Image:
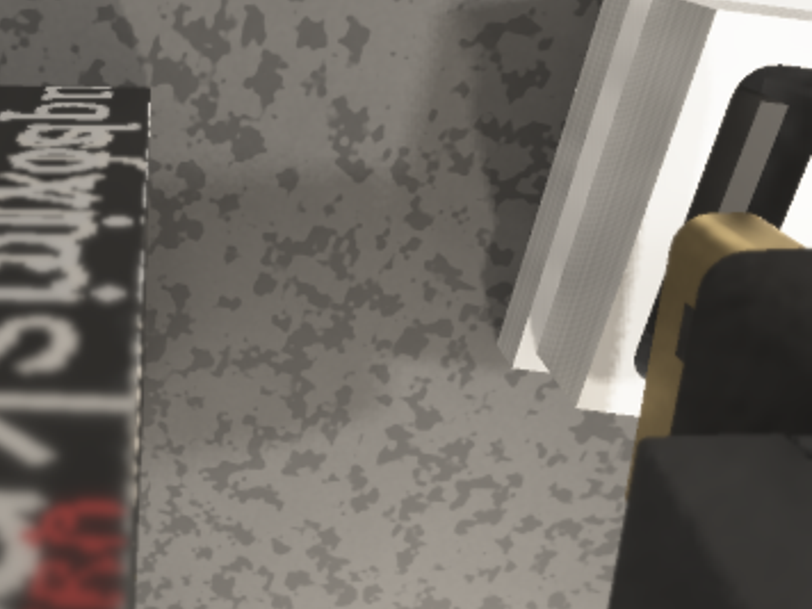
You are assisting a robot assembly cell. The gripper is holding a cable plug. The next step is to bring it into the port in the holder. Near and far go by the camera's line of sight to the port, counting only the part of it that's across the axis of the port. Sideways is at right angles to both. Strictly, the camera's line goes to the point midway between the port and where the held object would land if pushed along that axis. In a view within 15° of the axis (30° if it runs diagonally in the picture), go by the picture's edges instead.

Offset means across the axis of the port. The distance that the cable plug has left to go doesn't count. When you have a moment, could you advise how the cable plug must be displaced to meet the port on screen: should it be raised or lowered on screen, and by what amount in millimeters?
Raised, 10.4 mm
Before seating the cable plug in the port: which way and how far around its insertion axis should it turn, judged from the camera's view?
clockwise 10°
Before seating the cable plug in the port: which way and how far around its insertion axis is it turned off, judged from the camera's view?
counterclockwise 10°
